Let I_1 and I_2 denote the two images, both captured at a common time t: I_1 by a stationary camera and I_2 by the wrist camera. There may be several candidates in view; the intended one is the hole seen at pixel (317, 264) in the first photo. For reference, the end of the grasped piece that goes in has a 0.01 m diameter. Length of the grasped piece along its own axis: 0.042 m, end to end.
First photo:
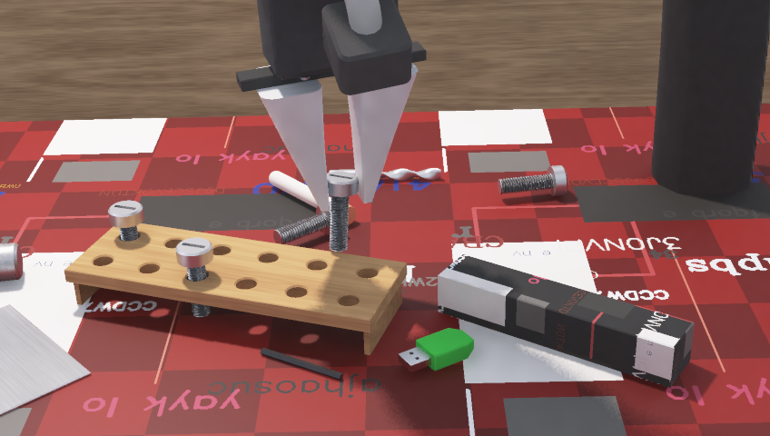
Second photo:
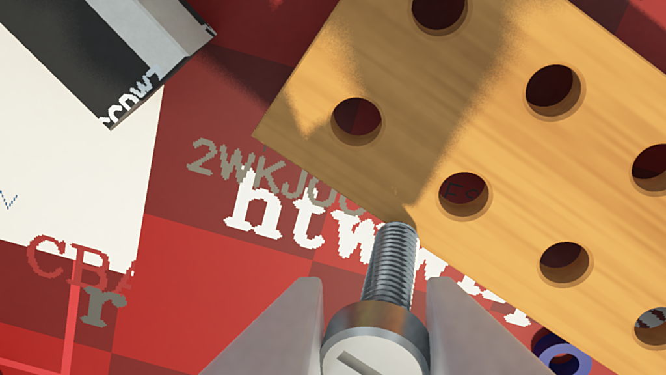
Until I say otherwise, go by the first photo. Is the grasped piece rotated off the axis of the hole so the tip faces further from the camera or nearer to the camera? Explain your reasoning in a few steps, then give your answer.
Tip at (338, 248)
30 mm back along its center line: (340, 197)
If it were straight, that would be at (335, 199)
The difference has a component of 2.6 px further from the camera
At about 0.85 px/mm, that's 2.6 / 0.85 = 3.1 mm
Its tail end leans asin(3.1 / 30) = 6° that way, so its tip points nearer to the camera
Answer: nearer
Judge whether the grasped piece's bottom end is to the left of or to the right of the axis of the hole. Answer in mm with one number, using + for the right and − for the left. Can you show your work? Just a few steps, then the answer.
Tip at (338, 248), hole at (317, 264)
Gap along the axis ≈ 1.8 mm
Pushed straight in, it lands at (338, 251)
Its miss has a component of 21.7 px to the right
Scale that way ≈ 1.86 px/mm
Offset = 21.7 / 1.86 = 11.7 mm
Answer: +11.7
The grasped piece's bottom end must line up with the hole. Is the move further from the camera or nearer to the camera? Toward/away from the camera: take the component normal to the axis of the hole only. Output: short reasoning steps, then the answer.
The first photo: tip at (338, 248), hole at (317, 264)
The second photo: tip at (397, 239), hole at (463, 196)
Let g be the gap along the axis, d the offset away from the first photo's camera, and s the offset to the right in the first photo
s ≈ 11.7 mm
In the first photo it looks 7.8 mm out along the axis: 0.87 g + 0.5 d - 0.01 s = 7.8
In the second photo it looks 6.4 mm out along the axis: 0.43 g + 0.81 d - 0.4 s = 6.4
Solving: g = 1.8 mm, d = 12.7 mm
Answer: nearer
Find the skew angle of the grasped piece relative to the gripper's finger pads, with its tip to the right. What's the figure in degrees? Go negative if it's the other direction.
-8
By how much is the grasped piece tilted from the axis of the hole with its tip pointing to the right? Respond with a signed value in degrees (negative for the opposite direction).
-5
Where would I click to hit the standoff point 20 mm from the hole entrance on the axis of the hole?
(315, 231)
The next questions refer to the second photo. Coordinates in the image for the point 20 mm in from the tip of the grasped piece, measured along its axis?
(387, 295)
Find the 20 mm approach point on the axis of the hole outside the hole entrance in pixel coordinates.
(473, 241)
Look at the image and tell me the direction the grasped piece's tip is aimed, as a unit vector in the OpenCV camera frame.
[0.19, -0.48, 0.86]
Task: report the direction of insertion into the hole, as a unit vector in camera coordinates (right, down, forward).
[0.09, -0.41, 0.91]
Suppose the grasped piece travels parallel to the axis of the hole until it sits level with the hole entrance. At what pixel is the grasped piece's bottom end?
(397, 235)
